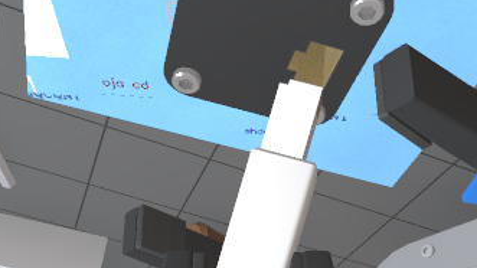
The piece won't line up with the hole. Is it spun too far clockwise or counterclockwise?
It's spun 16° too far counterclockwise.

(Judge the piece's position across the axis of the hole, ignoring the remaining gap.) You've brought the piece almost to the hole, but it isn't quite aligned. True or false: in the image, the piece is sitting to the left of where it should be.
True

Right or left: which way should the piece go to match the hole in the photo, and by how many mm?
Right, 1.8 mm

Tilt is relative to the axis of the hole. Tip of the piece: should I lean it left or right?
Left.

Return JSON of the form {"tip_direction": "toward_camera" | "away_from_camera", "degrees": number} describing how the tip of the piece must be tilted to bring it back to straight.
{"tip_direction": "away_from_camera", "degrees": 25}

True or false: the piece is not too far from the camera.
True

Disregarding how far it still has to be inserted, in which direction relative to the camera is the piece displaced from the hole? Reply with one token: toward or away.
toward
